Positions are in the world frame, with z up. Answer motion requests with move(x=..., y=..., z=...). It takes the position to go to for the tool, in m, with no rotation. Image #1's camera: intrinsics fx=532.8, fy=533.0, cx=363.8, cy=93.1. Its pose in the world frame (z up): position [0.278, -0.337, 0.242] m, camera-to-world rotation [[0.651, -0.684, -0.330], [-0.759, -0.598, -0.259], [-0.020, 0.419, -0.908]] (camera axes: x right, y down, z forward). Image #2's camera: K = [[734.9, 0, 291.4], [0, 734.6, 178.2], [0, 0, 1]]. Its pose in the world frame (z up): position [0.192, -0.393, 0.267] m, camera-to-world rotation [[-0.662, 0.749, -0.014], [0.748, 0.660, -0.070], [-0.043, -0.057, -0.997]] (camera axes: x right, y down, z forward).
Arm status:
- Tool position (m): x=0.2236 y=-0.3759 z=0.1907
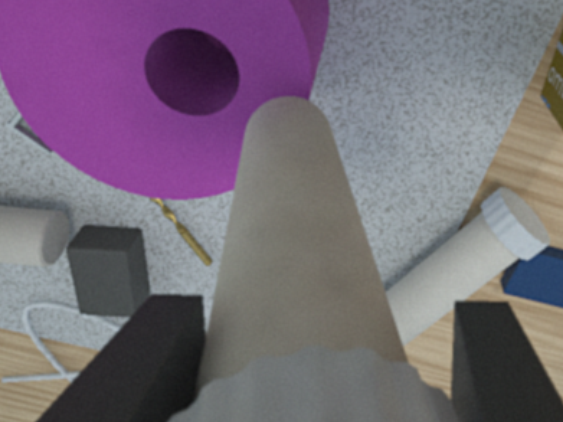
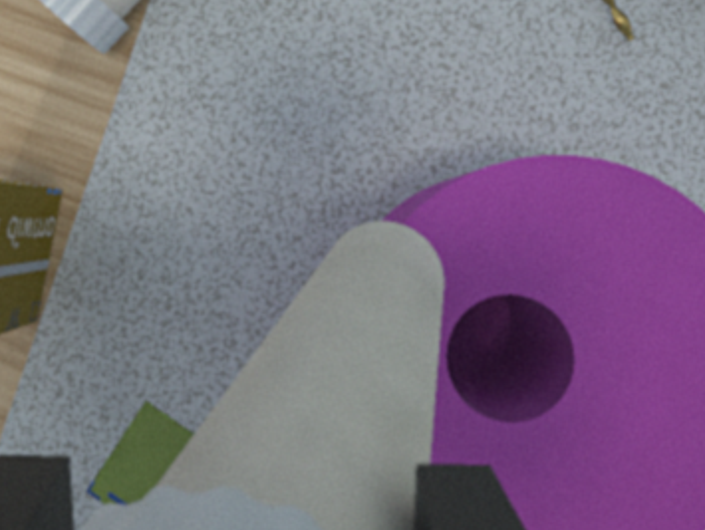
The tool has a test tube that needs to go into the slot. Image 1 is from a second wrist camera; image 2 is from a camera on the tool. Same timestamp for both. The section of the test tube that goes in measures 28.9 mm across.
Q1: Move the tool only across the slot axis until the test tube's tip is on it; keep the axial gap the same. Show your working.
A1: Now at x=0.2236 y=-0.3759 z=0.1907
Move by x=-0.0061 y=0.0374 z=0.0000
x: 0.2236 - 0.0061 = 0.2175
y: -0.3759 + 0.0374 = -0.3385
z: 0.1907 + 0.0000 = 0.1907
=> move(x=0.2175, y=-0.3385, z=0.1907)

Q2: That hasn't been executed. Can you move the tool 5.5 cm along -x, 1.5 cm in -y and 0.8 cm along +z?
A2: move(x=0.1686, y=-0.3909, z=0.1987)
